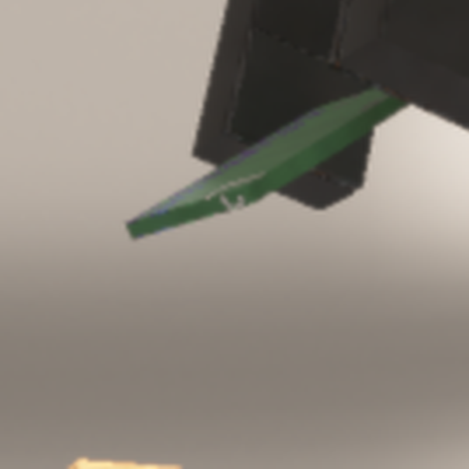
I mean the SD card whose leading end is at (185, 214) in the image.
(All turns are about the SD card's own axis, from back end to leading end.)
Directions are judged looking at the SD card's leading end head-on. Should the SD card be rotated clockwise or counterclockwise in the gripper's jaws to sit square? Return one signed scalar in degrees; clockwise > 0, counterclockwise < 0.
-7.3

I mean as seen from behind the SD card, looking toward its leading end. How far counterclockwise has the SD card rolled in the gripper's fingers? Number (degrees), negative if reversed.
7.3

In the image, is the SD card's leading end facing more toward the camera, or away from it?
Toward

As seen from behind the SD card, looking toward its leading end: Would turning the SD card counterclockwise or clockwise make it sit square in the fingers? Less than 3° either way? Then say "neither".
Clockwise
